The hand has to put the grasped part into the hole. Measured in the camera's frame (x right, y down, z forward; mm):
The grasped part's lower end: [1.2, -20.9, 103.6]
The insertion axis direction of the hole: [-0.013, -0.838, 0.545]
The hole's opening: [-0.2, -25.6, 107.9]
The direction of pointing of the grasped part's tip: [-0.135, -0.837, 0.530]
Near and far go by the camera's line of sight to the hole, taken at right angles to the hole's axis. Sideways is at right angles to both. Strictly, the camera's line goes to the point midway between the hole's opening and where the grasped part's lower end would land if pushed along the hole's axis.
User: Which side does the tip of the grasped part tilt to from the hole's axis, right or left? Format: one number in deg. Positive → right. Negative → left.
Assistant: -7.0
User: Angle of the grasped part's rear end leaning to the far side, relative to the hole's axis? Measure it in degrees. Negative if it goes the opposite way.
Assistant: 0.8
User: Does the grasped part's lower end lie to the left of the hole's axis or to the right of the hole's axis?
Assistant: Right
